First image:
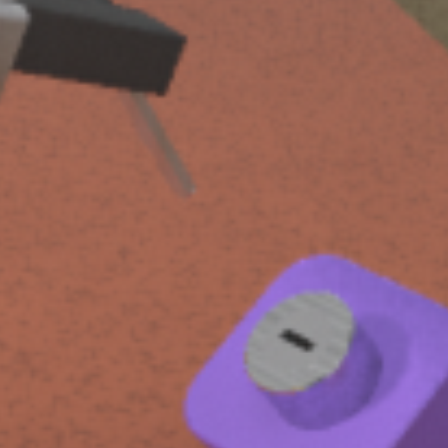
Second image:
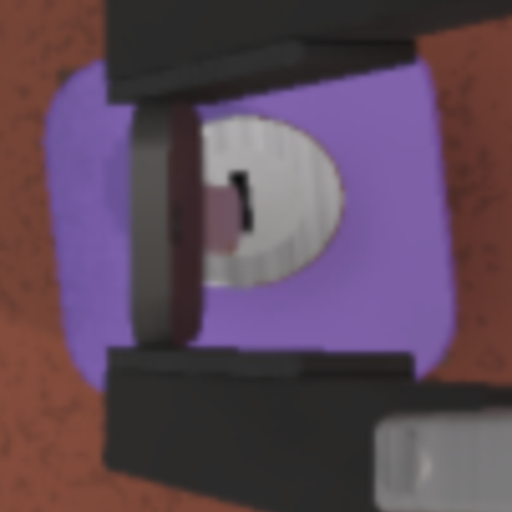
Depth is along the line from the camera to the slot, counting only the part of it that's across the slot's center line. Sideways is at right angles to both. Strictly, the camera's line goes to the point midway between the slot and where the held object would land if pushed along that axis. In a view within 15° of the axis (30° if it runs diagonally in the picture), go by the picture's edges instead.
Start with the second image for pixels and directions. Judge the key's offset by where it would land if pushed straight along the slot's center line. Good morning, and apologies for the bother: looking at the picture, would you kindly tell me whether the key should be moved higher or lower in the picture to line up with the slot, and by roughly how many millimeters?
Higher, by 1.0 mm

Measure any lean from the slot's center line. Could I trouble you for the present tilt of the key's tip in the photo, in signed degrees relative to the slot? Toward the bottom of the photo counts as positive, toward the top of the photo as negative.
+2.3°

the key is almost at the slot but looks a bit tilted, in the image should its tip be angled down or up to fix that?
its tip should be angled up.

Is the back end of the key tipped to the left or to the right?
left

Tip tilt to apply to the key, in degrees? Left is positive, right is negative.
+5.5°

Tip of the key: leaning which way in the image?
Right
